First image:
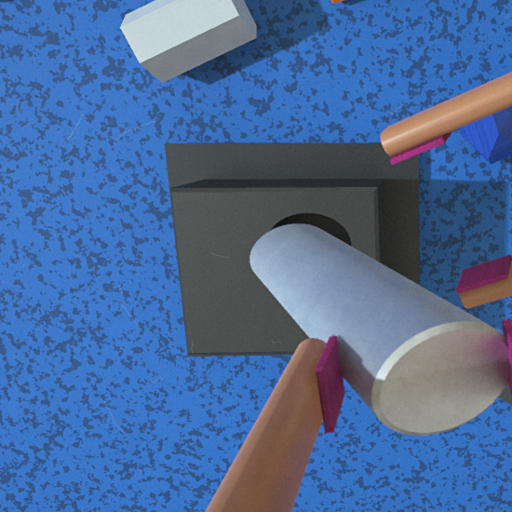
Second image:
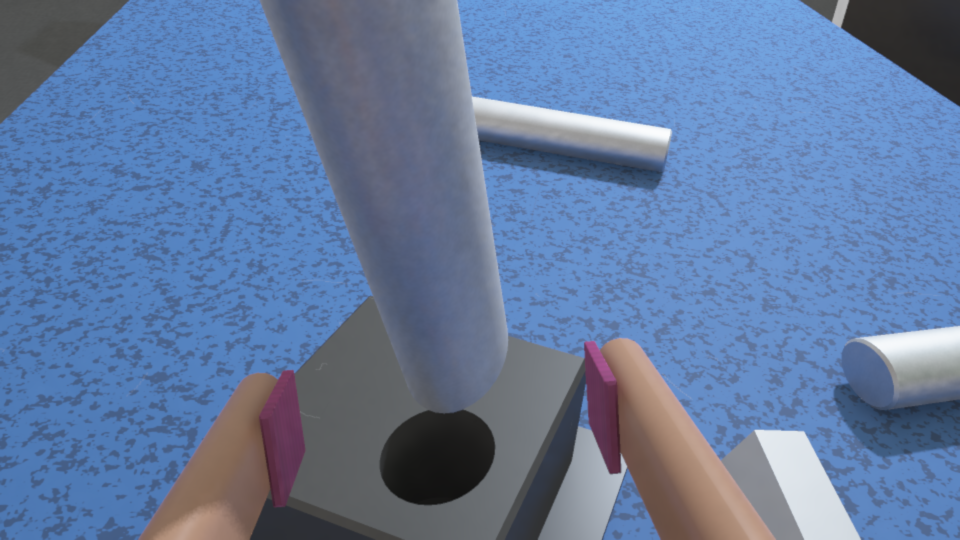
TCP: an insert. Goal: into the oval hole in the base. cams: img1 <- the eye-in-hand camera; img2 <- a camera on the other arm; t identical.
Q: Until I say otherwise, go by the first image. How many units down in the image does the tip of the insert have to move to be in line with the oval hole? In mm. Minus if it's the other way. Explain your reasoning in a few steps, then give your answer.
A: Tip at [292, 254], oval hole at [308, 244]
Gap along the axis ≈ 33.3 mm
Pushed straight in, it lands at [308, 238]
Its miss has a component of 6.9 px up in the image
Scale that way ≈ 2.26 px/mm
Offset = 6.9 / 2.26 = 3.1 mm
Answer: 3.1
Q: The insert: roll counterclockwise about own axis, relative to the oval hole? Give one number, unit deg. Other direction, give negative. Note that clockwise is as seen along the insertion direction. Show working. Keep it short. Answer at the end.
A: Across its tip, its midline runs from [253, 261] to [329, 247]
Matched to the oval hole, that would run from [252, 258] to [330, 250]
So it's rolled about 5° counterclockwise
Answer: 5
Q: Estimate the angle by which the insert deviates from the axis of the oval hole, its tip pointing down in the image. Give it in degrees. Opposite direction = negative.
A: -1
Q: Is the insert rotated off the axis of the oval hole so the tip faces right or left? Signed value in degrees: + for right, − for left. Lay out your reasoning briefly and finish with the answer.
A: Tip at [292, 254]
50 mm back along its center line: [332, 286]
If it were straight, that would be at [257, 289]
The difference has a component of 71.5 px right
At about 3.31 px/mm, that's 71.5 / 3.31 = 21.6 mm
Its rear end leans asin(21.6 / 50) = 26° that way, so its tip points left
Answer: -26
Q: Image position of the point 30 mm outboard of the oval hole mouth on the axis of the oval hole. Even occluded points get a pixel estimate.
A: [294, 260]
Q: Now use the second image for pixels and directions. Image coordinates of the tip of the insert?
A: [457, 353]
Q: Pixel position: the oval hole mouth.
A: [438, 453]
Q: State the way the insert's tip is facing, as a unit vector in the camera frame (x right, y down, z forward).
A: [0.11, 0.56, 0.82]
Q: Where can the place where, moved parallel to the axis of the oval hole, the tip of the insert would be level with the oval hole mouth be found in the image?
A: [449, 457]
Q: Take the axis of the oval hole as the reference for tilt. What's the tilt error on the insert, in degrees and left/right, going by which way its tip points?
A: 10° right
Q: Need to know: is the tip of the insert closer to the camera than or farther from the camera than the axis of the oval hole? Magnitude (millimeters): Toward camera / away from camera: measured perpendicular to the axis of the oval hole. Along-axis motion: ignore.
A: 1.2 mm closer
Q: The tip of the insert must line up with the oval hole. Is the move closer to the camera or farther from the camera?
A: farther
